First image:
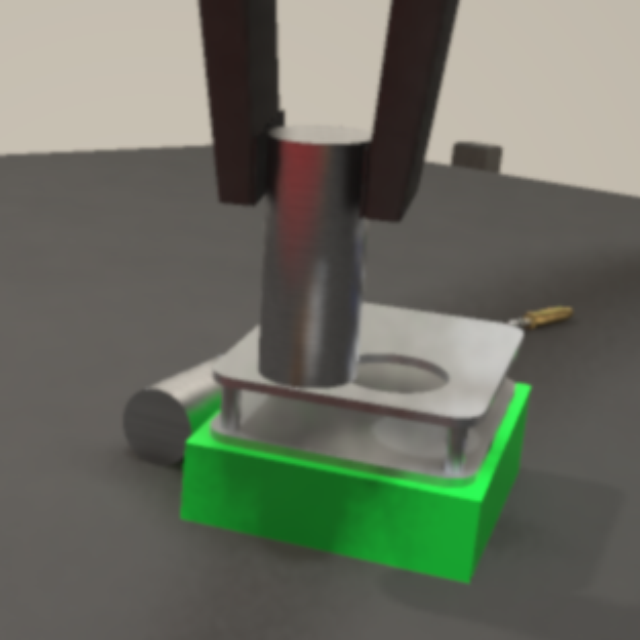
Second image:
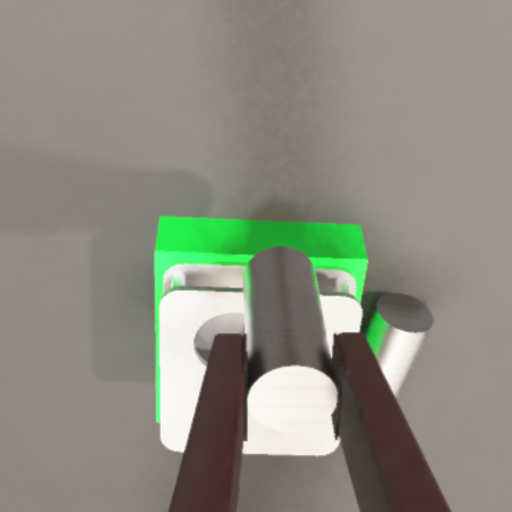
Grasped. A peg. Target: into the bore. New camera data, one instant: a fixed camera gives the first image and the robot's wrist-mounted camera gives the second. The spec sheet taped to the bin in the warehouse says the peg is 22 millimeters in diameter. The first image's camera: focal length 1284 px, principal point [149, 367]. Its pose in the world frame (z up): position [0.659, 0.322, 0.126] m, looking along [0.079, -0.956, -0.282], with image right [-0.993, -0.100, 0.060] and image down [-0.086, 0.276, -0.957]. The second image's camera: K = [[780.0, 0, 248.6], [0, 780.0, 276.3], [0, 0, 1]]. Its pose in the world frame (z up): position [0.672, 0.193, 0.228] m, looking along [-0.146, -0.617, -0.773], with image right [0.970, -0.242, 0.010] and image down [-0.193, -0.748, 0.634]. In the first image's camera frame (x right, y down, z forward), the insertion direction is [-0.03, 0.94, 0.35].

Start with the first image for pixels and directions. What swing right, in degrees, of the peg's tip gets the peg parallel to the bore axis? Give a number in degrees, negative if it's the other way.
-1.0
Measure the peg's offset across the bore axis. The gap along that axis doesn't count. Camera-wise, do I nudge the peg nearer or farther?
farther
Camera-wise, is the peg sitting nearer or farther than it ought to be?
nearer
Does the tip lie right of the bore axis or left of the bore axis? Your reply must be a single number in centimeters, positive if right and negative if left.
-1.96
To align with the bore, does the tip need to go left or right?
right
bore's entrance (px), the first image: [392, 372]
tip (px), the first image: [307, 371]
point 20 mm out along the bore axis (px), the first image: [400, 294]
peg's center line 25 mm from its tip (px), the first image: [313, 262]
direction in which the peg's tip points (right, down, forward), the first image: [-0.01, 0.94, 0.35]
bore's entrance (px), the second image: [234, 345]
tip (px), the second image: [279, 277]
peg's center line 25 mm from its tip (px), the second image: [285, 329]
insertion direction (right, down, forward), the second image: [-0.01, -0.57, 0.82]
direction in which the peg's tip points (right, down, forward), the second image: [-0.03, -0.57, 0.82]
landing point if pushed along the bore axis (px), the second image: [277, 258]
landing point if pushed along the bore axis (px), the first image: [304, 414]
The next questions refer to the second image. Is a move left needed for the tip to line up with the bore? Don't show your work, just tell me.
yes
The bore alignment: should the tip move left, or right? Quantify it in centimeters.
left, 1.50 cm
